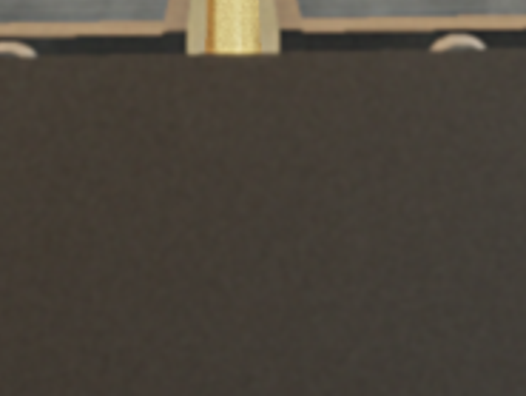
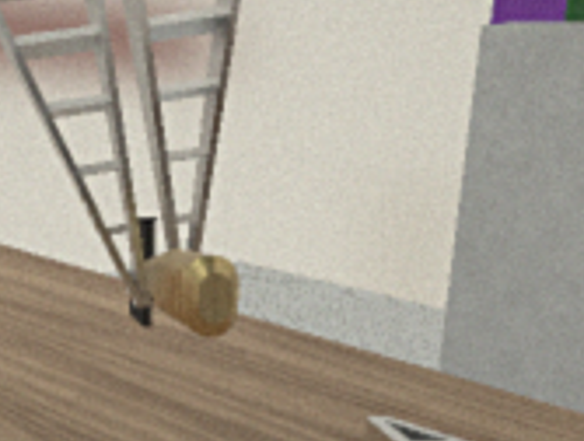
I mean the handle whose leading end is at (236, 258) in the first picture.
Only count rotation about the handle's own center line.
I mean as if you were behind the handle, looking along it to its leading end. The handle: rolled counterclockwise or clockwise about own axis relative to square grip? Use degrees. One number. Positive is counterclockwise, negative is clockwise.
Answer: 12

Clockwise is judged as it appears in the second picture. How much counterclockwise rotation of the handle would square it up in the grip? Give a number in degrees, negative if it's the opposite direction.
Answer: 12

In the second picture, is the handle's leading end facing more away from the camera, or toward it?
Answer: toward
